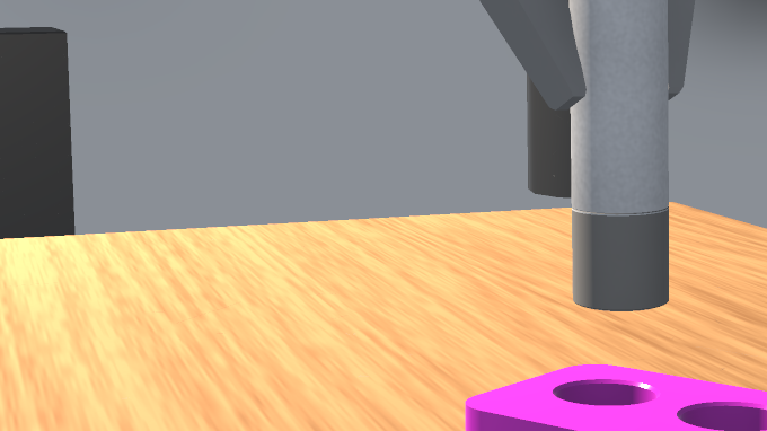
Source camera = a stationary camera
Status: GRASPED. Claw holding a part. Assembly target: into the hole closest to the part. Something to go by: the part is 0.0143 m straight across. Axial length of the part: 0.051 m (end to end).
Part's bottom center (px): (620, 302)

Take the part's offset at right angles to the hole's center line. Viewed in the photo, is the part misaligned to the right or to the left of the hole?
Right

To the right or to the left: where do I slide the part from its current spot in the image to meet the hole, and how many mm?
To the left, 2.2 mm

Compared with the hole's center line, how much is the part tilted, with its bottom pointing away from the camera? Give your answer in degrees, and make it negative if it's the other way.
1
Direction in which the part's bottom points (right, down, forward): [0.03, 0.99, 0.13]
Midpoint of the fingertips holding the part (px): (617, 101)
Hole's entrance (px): (606, 392)

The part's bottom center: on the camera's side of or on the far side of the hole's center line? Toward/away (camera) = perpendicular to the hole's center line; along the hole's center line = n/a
Camera's side

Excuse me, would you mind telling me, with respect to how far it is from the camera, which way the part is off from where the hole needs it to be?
Too near the camera
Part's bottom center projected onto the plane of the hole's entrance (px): (620, 396)
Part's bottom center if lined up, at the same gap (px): (605, 298)
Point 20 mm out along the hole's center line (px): (605, 262)
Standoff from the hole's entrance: 14.5 mm
